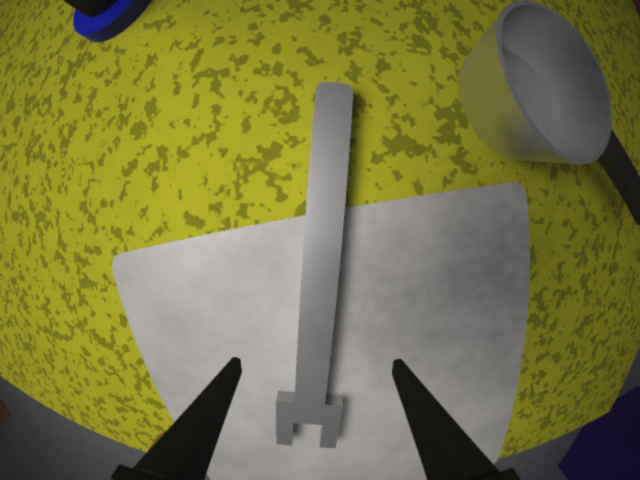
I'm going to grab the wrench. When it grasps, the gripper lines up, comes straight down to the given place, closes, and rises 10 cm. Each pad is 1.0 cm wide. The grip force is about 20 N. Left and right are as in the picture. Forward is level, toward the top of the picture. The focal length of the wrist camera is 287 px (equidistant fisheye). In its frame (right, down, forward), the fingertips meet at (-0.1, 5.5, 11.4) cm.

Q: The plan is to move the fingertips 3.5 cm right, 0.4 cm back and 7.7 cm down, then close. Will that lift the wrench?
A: No
